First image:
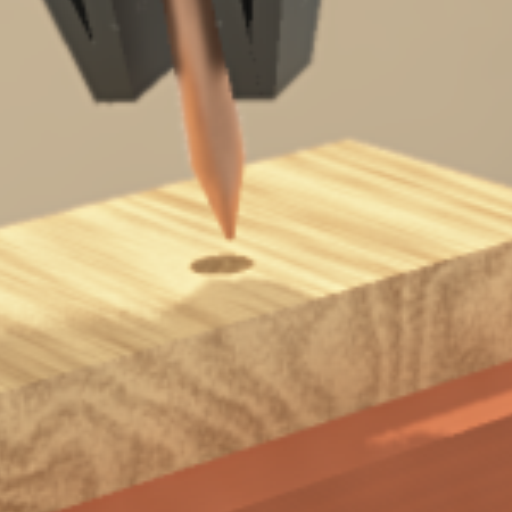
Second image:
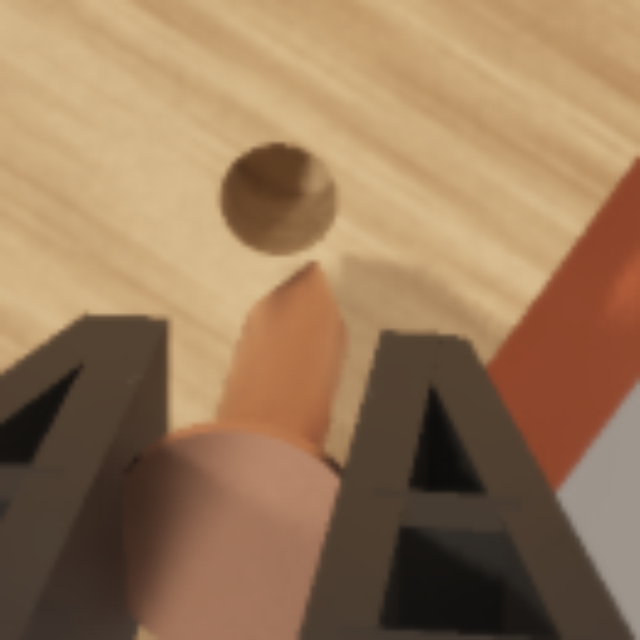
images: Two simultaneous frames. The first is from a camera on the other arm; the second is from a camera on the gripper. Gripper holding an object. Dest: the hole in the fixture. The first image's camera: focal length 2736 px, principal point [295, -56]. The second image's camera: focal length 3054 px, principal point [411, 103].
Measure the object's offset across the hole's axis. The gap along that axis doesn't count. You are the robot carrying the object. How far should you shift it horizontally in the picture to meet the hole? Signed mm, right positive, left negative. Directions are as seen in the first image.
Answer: -1.0 mm

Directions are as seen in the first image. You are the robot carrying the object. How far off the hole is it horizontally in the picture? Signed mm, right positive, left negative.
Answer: +1.0 mm

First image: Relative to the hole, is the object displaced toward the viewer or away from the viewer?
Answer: Toward the viewer

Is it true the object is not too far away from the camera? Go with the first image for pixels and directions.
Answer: Yes

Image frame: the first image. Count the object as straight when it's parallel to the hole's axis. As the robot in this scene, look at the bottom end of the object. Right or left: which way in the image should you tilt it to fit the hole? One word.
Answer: left

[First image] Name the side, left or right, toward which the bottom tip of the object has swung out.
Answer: right

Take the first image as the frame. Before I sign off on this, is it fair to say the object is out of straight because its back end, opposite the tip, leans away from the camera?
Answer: No

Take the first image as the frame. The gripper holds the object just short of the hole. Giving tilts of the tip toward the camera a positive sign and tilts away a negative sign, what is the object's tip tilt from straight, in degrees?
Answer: -4°
